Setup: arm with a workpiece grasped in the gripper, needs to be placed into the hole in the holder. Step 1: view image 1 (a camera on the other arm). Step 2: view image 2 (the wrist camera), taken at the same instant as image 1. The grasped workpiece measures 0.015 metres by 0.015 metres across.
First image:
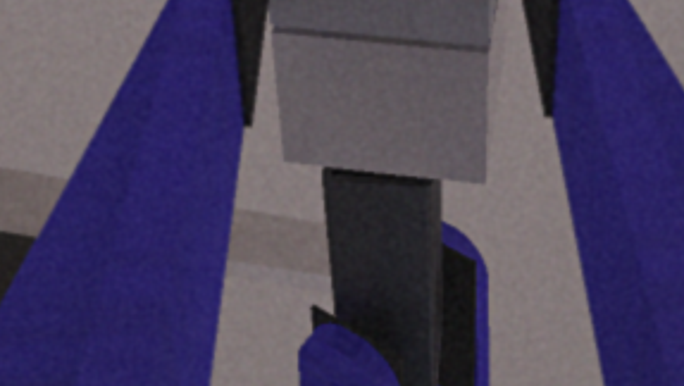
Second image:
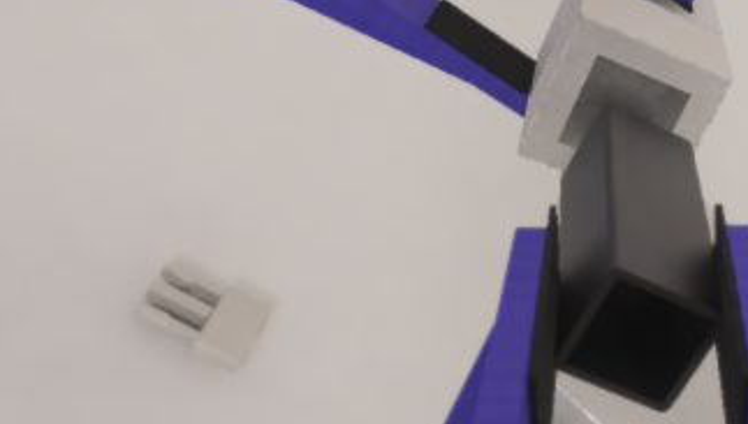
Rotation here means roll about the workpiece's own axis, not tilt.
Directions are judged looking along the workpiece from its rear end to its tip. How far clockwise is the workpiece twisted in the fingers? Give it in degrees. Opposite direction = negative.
29
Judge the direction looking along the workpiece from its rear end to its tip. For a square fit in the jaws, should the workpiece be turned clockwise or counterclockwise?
Counterclockwise
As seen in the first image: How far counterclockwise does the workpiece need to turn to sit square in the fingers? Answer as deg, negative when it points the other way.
-29
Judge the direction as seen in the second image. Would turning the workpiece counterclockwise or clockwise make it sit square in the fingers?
Counterclockwise
